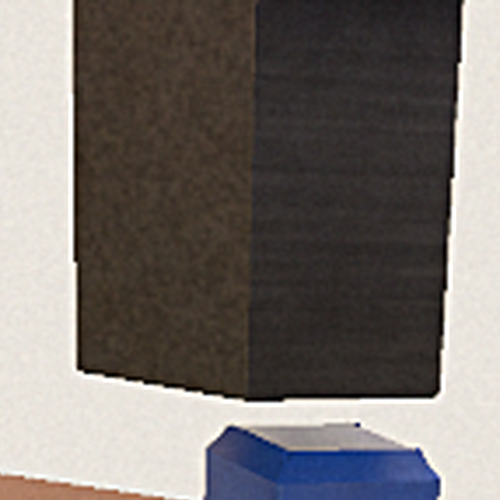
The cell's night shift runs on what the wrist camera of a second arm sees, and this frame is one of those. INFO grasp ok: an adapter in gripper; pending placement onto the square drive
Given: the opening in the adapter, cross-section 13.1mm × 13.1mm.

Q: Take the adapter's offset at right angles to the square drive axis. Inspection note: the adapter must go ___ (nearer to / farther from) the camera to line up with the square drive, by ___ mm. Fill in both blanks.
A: Nearer to, 2.6 mm

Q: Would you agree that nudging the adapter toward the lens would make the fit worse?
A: No

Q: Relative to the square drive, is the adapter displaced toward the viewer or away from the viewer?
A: Away from the viewer

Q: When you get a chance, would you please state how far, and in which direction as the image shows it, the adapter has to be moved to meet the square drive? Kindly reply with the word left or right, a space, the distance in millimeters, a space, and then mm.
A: right 4.0 mm

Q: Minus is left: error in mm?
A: -4.0 mm
